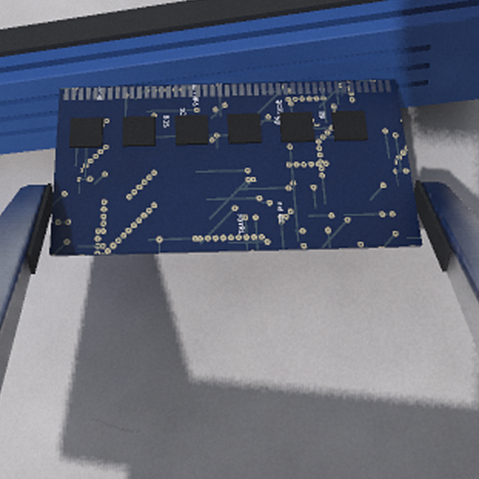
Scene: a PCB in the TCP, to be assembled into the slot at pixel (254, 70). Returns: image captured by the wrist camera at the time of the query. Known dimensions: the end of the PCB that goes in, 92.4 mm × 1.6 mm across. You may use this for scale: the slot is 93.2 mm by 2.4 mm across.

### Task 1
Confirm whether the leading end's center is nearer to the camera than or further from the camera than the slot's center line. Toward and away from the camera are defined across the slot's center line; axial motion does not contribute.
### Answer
Further
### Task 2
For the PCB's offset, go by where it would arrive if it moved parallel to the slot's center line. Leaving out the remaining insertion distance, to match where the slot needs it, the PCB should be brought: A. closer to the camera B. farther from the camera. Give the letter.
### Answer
A
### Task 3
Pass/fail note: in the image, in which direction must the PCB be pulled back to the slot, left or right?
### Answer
Right
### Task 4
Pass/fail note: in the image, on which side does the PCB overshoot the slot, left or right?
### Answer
Left
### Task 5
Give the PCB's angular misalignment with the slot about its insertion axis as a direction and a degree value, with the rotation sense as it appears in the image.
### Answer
clockwise 13 deg
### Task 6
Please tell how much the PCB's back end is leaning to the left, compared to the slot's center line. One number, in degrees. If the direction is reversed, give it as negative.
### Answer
-2
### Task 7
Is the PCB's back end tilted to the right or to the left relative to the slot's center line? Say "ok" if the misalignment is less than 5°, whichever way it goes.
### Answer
ok
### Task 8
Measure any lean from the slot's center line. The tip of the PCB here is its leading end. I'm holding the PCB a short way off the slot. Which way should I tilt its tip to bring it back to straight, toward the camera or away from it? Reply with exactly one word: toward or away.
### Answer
away
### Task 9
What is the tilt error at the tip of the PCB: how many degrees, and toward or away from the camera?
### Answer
7° toward the camera
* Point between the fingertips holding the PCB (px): [233, 191]
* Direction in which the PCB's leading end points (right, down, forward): [-0.02, -0.91, 0.42]
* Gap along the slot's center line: 3.2 mm
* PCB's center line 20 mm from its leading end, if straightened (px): [228, 146]
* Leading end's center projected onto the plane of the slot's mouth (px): [227, 75]
